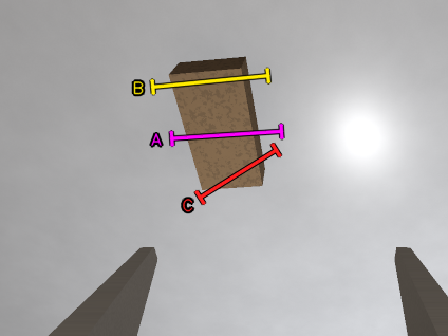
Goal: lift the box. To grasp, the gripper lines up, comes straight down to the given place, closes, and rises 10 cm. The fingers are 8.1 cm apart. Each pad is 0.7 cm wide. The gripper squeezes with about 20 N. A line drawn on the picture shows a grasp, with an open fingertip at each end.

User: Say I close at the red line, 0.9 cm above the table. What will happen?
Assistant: It slips out as the fingers close.
